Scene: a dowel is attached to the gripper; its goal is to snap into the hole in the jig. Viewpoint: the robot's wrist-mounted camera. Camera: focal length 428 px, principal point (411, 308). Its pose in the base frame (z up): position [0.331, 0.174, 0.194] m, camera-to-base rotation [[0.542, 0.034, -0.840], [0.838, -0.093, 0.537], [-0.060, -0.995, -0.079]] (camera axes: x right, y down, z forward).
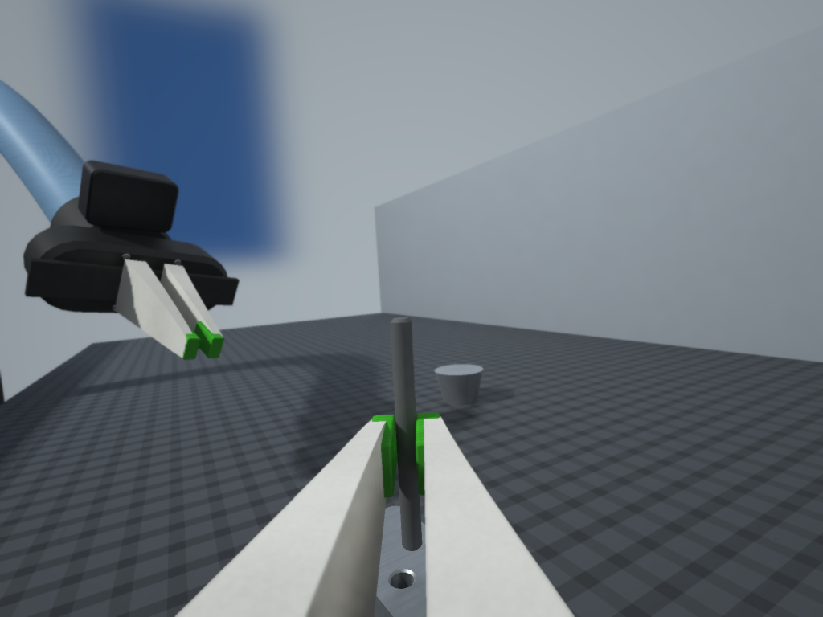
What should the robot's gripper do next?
Move the dowel 4 mm left and 5 mm closer to the camera. Then slide it straight in.
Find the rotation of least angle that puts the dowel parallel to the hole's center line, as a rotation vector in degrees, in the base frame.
[0, -1, 0]
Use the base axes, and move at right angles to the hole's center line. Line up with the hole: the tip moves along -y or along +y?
-y
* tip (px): (412, 546)
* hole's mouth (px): (402, 578)
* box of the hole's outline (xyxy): [390, 570, 413, 587]
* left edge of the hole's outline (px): (390, 579)
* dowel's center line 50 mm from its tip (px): (404, 391)
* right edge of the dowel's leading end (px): (419, 546)
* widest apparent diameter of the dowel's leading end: 14 px
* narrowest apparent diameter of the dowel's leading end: 9 px
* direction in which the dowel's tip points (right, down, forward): [0.05, 0.99, 0.09]
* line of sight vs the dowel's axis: 56 degrees
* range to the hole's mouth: 15.4 cm
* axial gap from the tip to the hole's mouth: 7 mm
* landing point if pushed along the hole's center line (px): (413, 566)
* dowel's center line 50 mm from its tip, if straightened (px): (402, 390)
